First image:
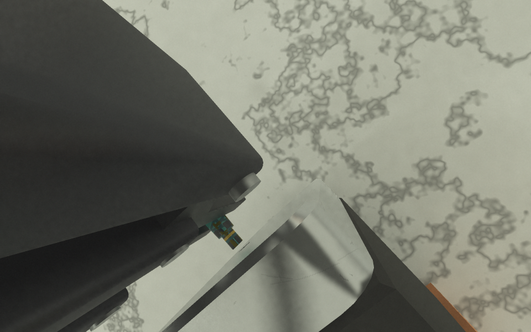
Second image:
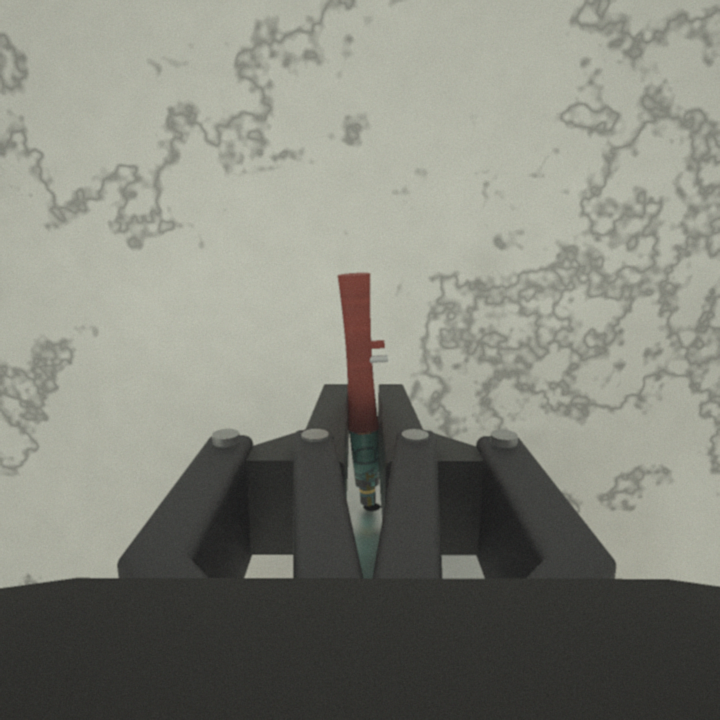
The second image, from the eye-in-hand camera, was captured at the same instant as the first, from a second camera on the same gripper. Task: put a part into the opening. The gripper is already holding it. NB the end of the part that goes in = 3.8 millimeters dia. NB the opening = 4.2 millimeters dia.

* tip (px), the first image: (237, 245)
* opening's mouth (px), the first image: (244, 246)
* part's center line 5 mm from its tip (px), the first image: (226, 231)
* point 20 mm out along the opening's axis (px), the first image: (200, 193)
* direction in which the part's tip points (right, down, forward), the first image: [0.69, 0.70, -0.16]
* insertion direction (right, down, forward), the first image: [0.66, 0.73, -0.16]
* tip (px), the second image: (368, 502)
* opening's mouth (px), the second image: (372, 506)
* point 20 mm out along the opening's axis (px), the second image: (370, 426)
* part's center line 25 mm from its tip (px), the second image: (361, 400)
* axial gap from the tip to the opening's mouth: 0.16 cm
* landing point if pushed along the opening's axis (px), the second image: (368, 508)
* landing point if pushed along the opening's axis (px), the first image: (241, 249)
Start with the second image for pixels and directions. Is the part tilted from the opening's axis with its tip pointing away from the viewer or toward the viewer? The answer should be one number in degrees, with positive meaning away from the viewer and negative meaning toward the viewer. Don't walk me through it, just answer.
0.1
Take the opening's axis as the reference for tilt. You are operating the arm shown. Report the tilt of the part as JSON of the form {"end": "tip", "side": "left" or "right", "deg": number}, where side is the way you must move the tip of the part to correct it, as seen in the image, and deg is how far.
{"end": "tip", "side": "left", "deg": 2.2}
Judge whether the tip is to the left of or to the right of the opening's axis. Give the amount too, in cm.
0.09 cm left
